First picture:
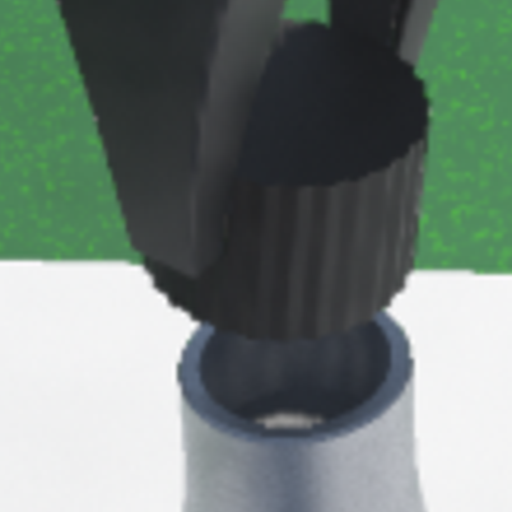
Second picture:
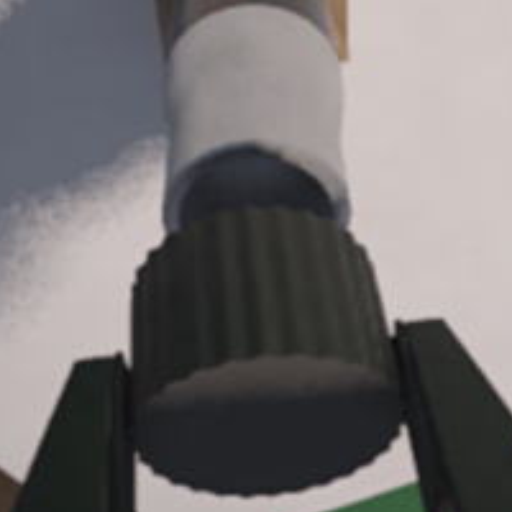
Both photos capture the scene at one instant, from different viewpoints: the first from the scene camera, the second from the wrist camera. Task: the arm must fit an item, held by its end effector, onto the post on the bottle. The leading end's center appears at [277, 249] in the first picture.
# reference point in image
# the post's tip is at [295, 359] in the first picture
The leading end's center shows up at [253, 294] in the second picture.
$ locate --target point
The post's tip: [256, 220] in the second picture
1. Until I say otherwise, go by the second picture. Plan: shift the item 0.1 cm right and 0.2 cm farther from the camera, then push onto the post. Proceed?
No. Tilt the item's back end 4° left and 5° closer to the camera, pivoting on its leading end. Then make that move, and push it straight on.
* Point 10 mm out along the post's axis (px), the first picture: [292, 304]
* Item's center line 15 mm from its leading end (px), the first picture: [285, 162]
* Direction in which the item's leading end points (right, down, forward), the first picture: [-0.12, 0.89, 0.44]
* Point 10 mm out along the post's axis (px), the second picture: [257, 260]
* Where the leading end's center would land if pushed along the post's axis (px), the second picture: [251, 213]
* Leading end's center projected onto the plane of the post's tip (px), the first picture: [282, 358]
